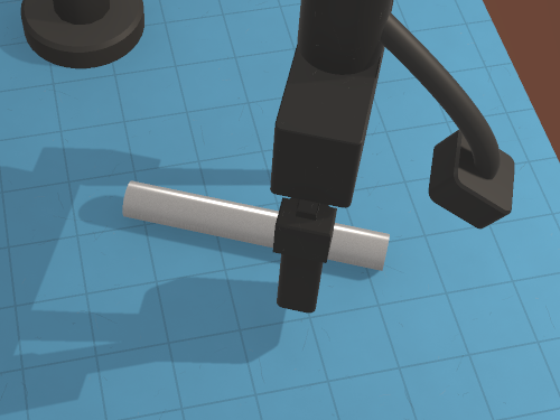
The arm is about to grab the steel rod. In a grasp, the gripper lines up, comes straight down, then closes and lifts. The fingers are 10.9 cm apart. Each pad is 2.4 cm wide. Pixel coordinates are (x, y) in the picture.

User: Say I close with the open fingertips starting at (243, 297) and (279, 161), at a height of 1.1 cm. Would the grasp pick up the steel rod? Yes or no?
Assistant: Yes
